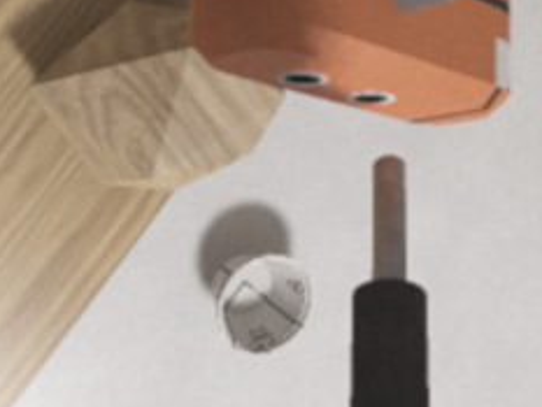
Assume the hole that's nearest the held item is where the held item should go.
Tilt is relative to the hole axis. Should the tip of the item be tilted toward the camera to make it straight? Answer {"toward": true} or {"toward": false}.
{"toward": true}

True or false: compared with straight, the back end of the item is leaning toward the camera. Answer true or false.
true

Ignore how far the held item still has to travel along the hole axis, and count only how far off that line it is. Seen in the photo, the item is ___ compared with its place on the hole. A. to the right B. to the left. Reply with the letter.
A

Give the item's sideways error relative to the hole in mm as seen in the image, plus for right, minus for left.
+2 mm

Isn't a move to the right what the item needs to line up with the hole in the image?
No
